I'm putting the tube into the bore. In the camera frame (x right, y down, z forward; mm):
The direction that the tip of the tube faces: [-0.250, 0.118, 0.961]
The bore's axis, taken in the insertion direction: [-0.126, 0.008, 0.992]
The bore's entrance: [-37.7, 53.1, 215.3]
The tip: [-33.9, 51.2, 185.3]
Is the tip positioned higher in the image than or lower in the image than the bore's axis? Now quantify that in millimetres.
2 mm higher

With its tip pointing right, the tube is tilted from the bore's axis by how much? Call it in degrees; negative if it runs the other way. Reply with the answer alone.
-7

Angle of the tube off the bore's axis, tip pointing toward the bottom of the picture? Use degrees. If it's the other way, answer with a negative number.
6
